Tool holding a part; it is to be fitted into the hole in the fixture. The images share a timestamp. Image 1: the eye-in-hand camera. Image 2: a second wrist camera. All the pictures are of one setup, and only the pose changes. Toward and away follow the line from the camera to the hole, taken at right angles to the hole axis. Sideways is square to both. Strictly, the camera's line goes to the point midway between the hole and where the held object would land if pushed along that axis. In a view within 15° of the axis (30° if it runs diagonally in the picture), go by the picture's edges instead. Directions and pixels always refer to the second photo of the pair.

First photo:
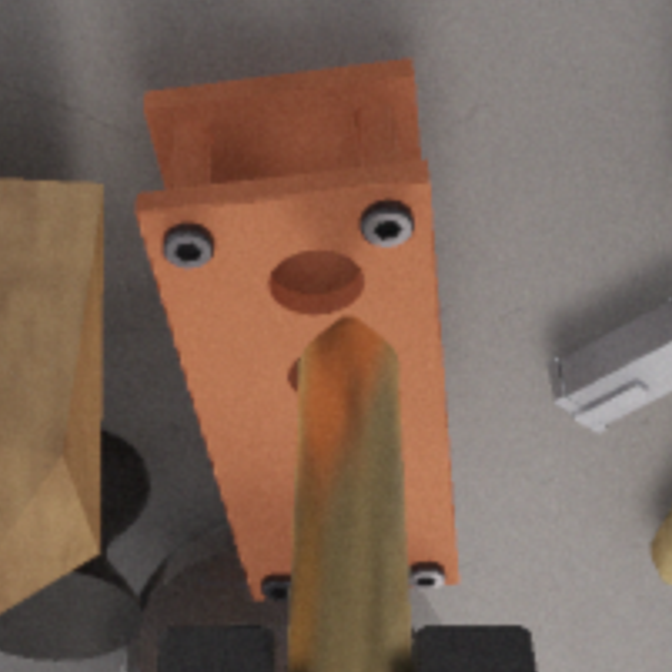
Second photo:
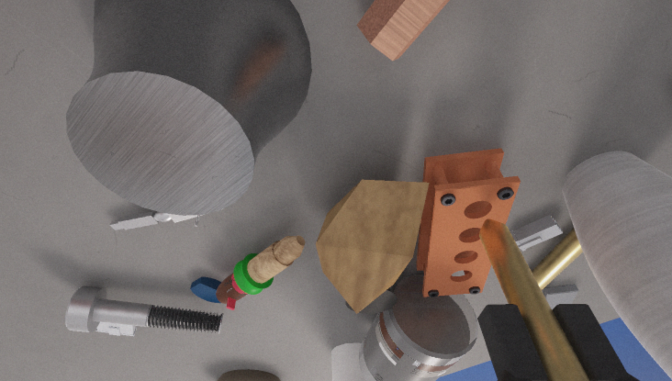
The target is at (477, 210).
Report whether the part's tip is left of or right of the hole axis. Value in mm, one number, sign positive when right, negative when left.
+2

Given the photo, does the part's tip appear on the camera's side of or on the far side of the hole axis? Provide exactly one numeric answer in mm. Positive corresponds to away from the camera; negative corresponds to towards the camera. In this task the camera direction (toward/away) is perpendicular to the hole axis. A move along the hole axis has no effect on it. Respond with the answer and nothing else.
+4

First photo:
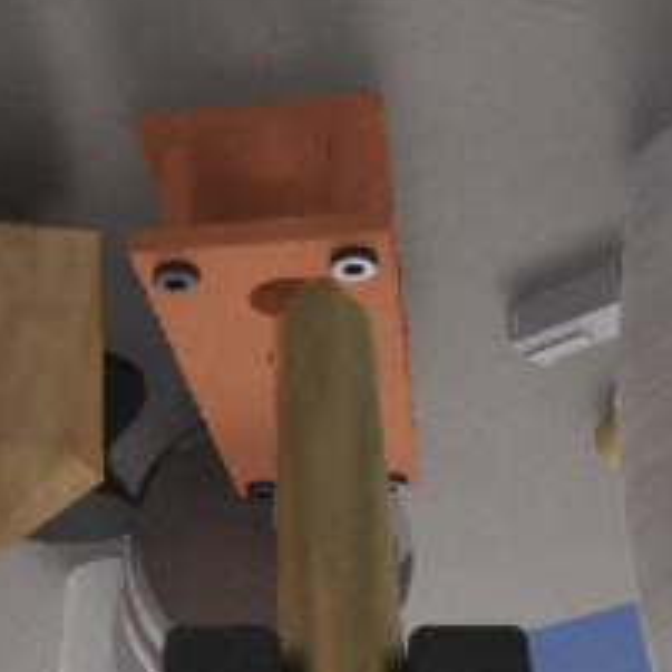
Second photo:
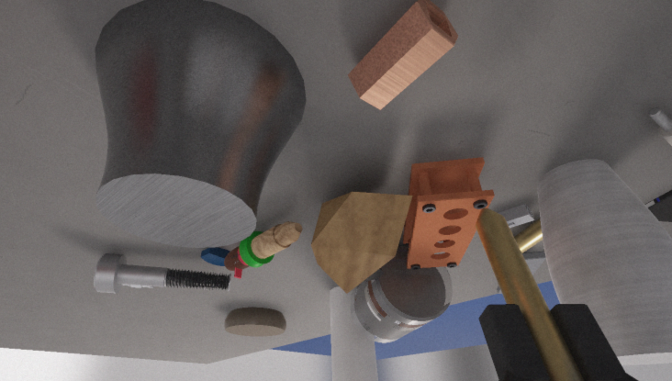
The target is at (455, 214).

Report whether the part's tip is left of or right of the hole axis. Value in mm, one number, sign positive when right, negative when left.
+13

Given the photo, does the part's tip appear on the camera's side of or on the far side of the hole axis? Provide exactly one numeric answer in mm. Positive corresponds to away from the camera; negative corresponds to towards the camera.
-20
